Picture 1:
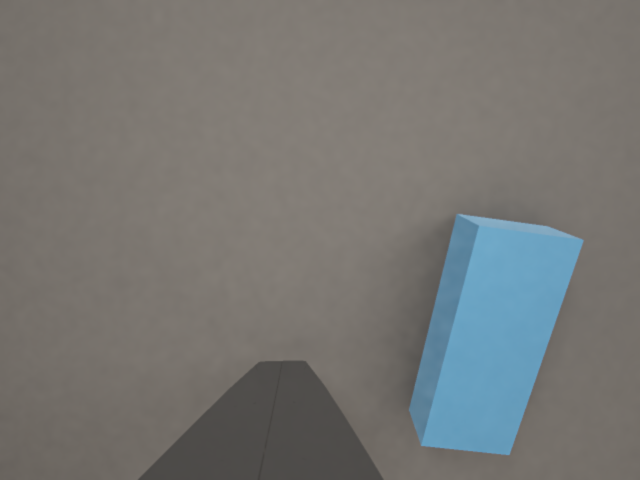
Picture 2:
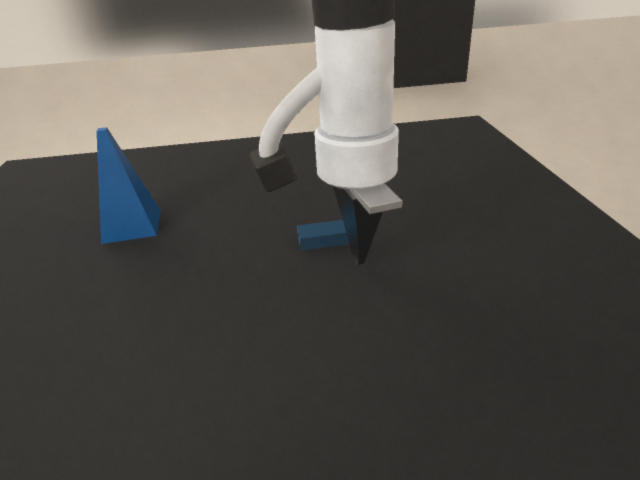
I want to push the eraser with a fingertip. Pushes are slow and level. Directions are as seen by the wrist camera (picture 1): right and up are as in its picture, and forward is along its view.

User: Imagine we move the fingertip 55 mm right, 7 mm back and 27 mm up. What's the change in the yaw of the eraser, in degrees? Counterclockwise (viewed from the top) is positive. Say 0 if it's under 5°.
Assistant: -31

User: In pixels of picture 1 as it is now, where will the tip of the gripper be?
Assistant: [502, 268]

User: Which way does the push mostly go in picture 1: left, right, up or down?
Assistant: right

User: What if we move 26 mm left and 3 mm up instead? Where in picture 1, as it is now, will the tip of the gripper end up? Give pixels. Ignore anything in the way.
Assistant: [185, 355]
